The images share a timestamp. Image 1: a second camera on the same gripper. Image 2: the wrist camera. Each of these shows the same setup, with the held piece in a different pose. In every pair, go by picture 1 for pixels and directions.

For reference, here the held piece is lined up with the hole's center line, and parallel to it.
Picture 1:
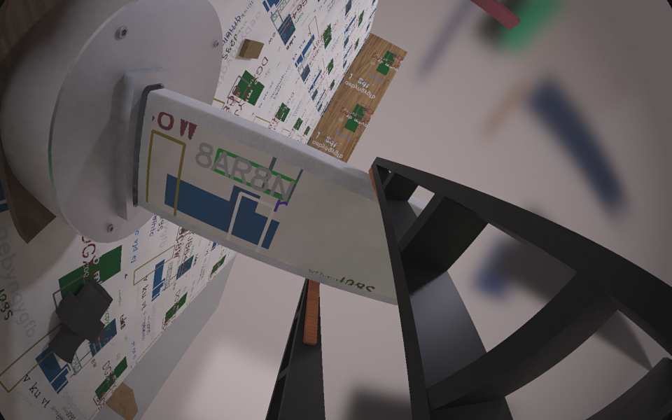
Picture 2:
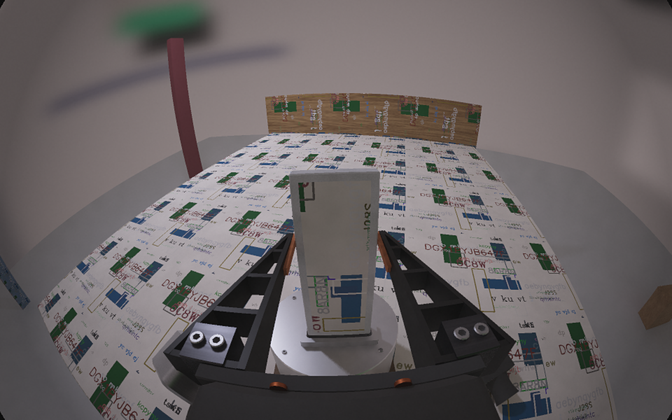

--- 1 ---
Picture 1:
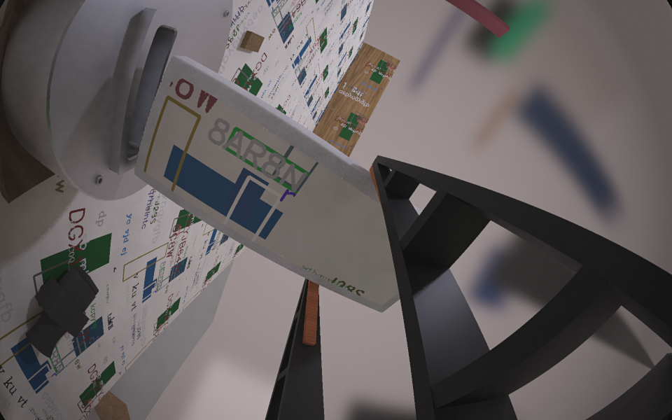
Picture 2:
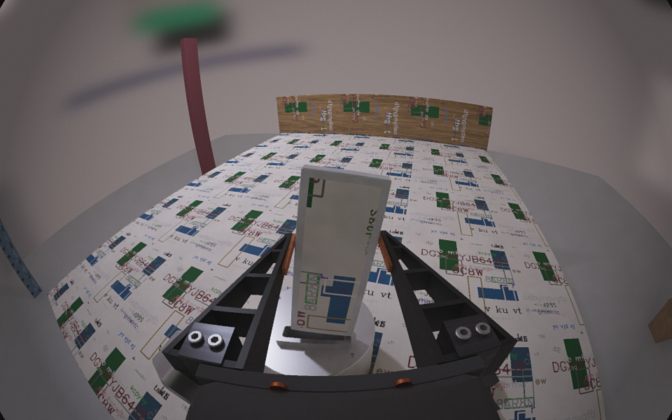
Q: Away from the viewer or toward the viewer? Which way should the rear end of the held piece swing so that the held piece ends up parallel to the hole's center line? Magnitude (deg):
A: toward, 2.8°
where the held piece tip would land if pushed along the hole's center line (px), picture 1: (142, 112)
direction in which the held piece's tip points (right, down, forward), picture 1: [-0.81, -0.51, -0.29]

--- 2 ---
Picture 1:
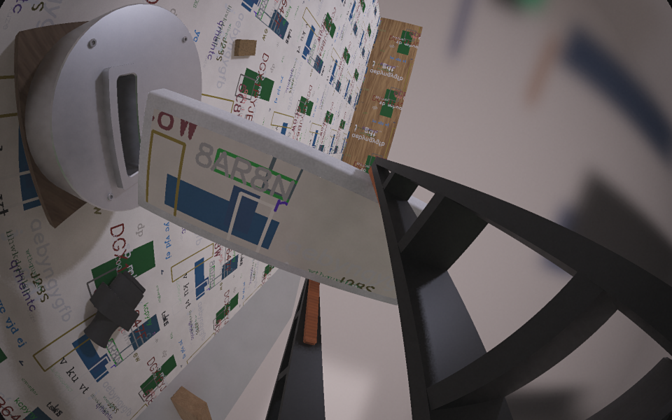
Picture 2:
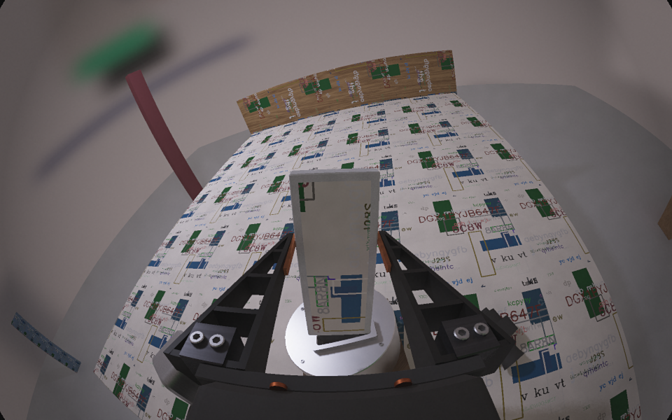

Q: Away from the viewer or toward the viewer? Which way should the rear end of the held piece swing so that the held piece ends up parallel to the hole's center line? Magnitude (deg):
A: toward, 12.7°
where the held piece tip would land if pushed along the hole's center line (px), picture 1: (108, 143)
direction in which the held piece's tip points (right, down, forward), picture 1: [-0.89, -0.38, -0.23]

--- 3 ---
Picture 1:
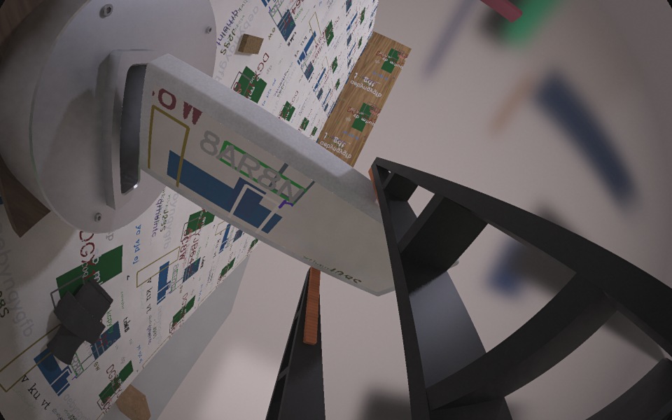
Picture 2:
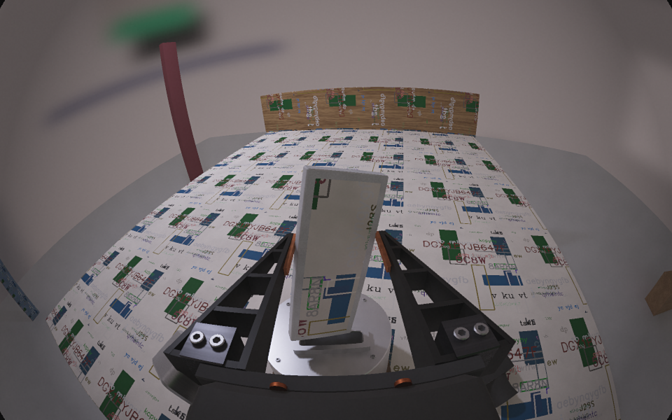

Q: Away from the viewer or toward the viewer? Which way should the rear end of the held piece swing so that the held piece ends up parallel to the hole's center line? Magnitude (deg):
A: toward, 9.6°
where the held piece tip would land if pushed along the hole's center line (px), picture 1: (133, 112)
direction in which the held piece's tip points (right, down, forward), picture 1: [-0.80, -0.49, -0.35]

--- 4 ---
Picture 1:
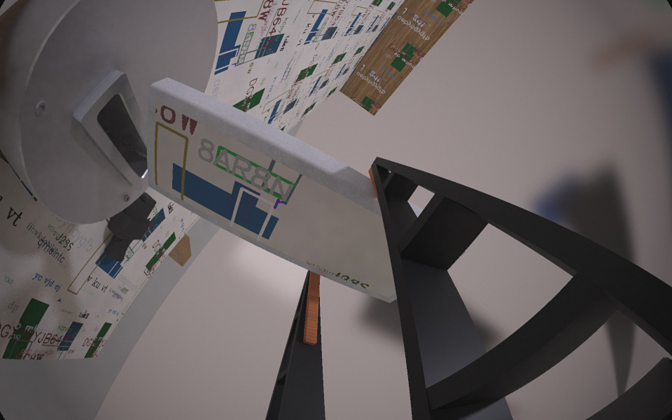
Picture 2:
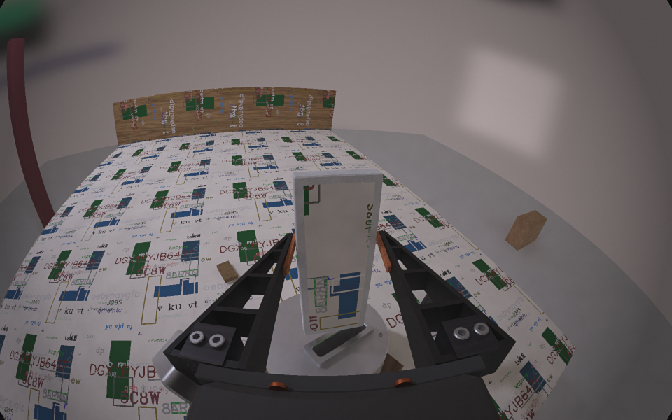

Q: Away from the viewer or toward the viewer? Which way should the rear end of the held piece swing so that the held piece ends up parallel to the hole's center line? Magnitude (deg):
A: 0.0°
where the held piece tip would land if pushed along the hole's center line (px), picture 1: (137, 127)
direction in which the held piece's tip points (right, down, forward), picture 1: [-0.87, -0.45, -0.21]

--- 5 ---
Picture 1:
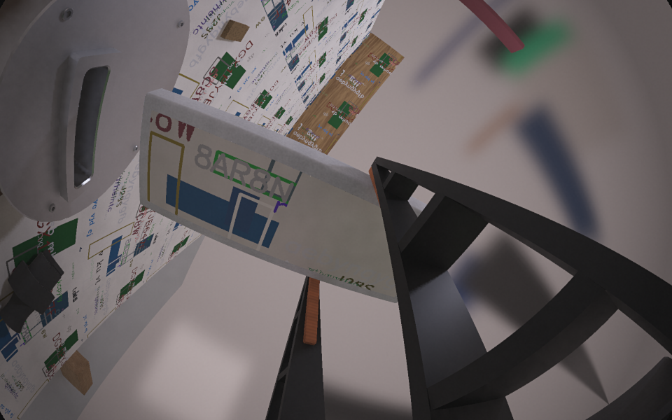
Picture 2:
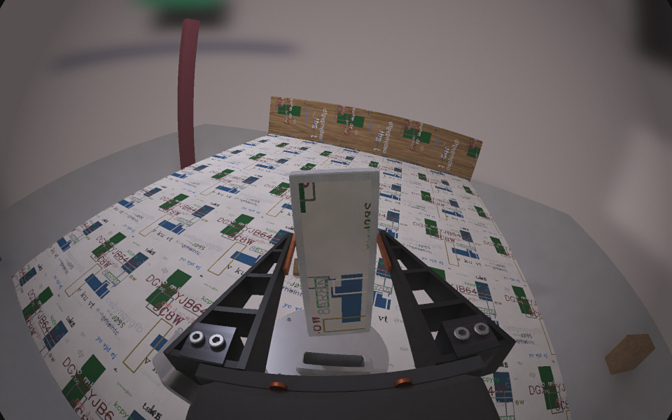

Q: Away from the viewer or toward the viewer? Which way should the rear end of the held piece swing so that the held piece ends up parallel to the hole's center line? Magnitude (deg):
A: away, 7.5°
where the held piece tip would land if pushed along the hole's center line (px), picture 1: (107, 123)
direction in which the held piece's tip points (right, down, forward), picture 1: [-0.89, -0.38, -0.23]
